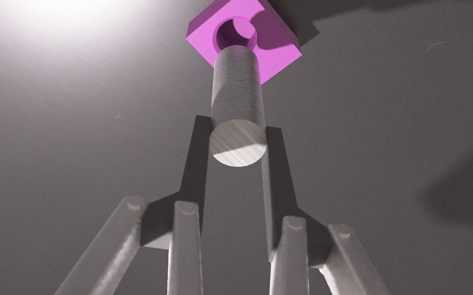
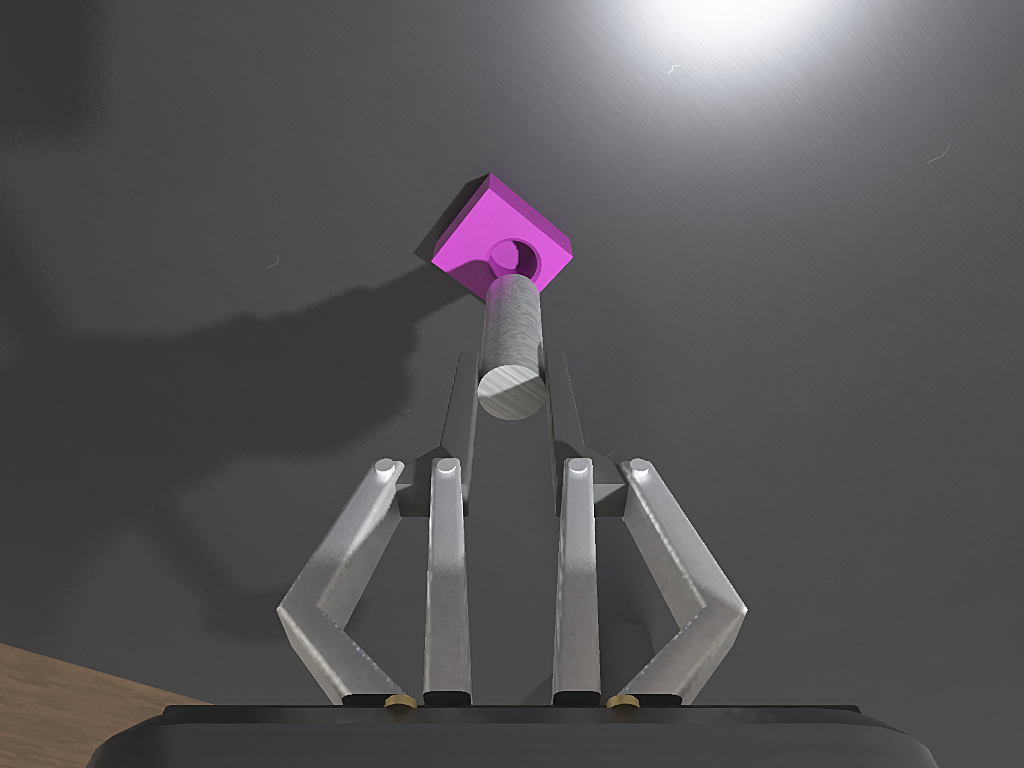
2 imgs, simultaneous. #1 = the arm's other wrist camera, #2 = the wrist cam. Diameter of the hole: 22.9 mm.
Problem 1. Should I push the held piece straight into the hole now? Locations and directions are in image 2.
Yes. It's lined up and straight, so push it straight in.
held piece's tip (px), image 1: (236, 66)
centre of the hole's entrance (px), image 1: (236, 39)
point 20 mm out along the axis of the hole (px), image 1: (236, 55)
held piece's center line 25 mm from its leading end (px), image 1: (237, 90)
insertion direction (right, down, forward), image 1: [0.00, -0.58, 0.81]
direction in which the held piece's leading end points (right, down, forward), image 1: [-0.01, -0.58, 0.81]
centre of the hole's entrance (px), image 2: (512, 265)
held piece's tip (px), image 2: (513, 298)
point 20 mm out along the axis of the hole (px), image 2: (512, 284)
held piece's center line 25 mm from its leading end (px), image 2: (512, 328)
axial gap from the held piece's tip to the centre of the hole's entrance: 32.9 mm
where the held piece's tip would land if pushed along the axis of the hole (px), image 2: (513, 265)
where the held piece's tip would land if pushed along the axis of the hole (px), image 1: (236, 39)
